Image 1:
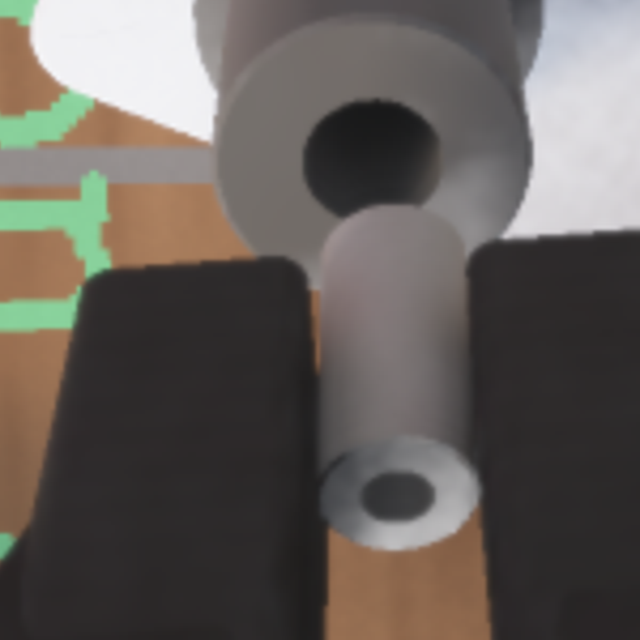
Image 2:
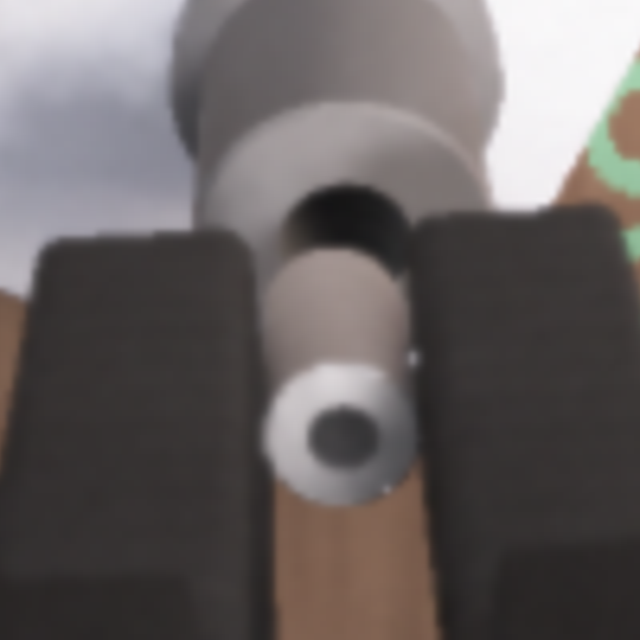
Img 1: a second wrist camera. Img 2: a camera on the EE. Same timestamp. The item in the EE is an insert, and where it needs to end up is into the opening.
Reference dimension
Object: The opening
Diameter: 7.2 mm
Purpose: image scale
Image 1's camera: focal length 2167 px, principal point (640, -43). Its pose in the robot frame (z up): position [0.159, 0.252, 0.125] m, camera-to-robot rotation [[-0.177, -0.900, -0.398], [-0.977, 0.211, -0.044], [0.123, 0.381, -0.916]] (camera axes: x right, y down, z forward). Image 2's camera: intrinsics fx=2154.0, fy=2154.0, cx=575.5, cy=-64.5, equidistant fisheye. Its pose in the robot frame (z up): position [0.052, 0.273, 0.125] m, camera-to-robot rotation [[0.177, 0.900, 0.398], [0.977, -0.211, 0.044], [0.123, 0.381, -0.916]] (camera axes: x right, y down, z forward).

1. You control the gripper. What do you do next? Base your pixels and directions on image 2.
Swing the insert's rear end 11.2° further from the camera, pivoting on its tip. Shift the insert 1 mm to the right and 1 mm further from the camera. Then guide it straight in.
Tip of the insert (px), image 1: (394, 259)
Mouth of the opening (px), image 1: (373, 162)
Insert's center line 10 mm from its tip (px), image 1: (396, 412)
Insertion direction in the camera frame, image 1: [-0.12, -0.38, 0.92]
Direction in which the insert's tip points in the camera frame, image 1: [-0.10, -0.55, 0.83]
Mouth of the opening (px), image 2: (345, 242)
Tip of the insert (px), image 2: (332, 313)
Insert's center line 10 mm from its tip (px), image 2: (339, 393)
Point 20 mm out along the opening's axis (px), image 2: (359, 467)
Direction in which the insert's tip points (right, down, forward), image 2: [-0.14, -0.19, 0.97]
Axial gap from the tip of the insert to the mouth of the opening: 8 mm
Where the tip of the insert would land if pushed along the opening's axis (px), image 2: (328, 229)
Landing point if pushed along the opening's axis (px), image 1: (391, 176)

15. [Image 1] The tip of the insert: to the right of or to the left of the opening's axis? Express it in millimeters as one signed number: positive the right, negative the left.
1

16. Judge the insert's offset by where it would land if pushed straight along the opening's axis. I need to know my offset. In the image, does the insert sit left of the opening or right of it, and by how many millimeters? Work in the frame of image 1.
Right of it, 1 mm
